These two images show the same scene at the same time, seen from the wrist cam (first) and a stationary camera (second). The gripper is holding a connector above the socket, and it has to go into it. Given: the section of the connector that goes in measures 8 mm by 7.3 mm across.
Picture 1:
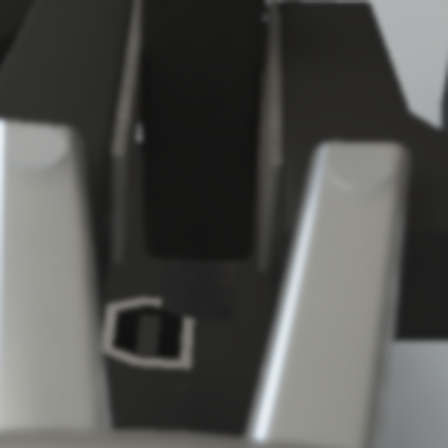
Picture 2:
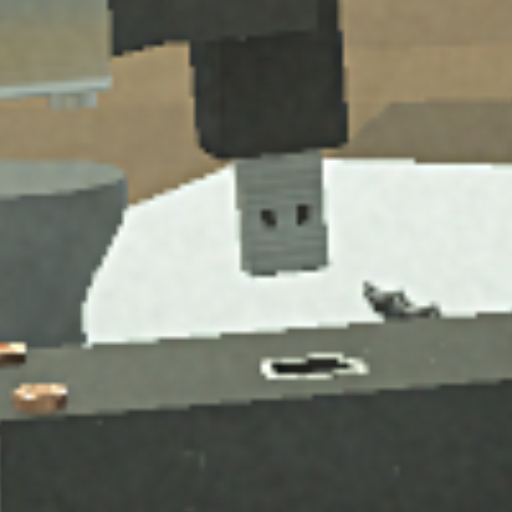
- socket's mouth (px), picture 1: [148, 331]
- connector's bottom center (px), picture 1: [198, 292]
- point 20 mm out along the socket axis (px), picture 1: [153, 204]
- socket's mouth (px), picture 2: [310, 367]
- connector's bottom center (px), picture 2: [282, 269]
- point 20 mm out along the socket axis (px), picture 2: [305, 169]
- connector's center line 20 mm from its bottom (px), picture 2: [267, 66]
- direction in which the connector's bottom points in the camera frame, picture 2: [0.09, 0.95, 0.30]
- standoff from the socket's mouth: 11.2 mm
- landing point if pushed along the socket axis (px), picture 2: [285, 379]
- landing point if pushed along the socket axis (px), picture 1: [193, 359]

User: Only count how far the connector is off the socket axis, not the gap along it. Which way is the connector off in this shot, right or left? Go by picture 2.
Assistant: It's off to the left.

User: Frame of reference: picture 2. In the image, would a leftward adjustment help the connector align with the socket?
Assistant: No

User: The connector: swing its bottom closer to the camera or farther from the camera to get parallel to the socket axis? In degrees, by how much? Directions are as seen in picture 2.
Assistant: farther, 1.4 degrees

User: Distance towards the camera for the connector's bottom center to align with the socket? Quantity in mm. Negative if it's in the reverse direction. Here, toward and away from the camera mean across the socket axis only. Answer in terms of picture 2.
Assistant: -5.8

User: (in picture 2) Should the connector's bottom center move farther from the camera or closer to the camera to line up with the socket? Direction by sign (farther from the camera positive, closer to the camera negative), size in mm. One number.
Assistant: 5.8

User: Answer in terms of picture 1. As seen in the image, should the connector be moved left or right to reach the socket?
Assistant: Left

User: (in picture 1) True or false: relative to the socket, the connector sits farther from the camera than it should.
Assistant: False
